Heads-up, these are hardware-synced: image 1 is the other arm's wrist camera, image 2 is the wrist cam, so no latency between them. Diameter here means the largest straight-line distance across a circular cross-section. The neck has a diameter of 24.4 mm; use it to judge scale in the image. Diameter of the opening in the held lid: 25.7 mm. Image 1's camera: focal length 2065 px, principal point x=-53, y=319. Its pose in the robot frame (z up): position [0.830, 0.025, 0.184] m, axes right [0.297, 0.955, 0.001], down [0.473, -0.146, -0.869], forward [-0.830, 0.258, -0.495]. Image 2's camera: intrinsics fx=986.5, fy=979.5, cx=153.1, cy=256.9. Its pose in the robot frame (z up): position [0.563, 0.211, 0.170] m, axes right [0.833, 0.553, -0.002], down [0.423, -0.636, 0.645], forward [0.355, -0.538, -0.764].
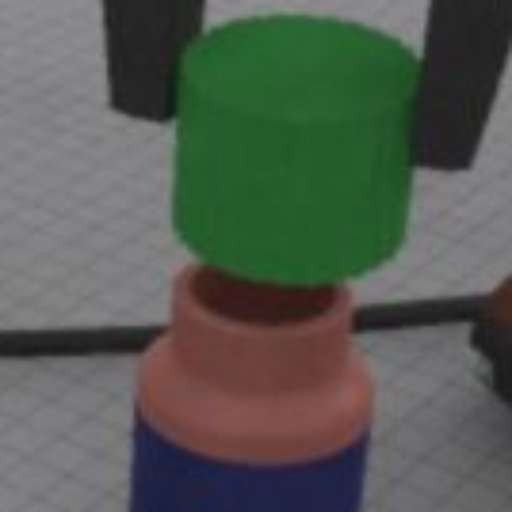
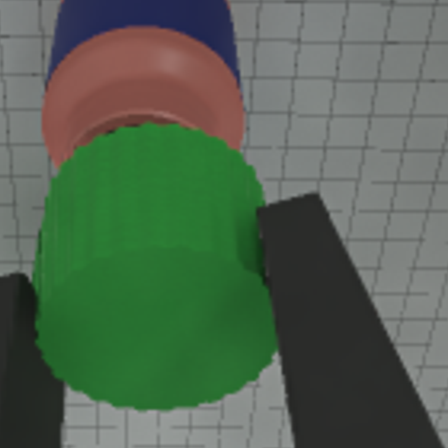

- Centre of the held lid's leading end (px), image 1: x=288, y=223
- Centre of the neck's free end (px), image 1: x=262, y=288
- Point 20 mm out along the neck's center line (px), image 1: x=274, y=155
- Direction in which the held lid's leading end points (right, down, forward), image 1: [0.02, 0.83, 0.55]
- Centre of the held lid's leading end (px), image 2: x=154, y=211
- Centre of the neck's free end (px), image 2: x=142, y=180
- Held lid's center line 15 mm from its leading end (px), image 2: x=158, y=287
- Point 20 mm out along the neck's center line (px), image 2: x=140, y=267
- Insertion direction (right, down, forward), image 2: [0.00, -0.64, 0.76]
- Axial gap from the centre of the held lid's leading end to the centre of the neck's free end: 10 mm
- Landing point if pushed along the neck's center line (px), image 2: x=155, y=171
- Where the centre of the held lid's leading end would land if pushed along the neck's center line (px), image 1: x=282, y=288
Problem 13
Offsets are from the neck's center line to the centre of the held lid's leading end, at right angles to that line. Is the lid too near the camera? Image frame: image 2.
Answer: Yes
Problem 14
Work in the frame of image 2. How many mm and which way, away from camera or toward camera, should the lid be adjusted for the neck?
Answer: 2 mm away from the camera.
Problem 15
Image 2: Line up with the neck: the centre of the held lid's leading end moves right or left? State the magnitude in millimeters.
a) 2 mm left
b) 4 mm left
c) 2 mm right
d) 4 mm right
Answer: a
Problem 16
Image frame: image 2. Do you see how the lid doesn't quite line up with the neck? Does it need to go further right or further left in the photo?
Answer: It needs to go further left.
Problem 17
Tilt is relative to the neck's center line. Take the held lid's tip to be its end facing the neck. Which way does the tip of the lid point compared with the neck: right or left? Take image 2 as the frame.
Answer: Left
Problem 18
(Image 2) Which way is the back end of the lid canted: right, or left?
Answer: It's canted right.
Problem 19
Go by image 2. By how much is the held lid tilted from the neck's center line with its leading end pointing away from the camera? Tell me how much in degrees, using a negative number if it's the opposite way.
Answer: -3.6
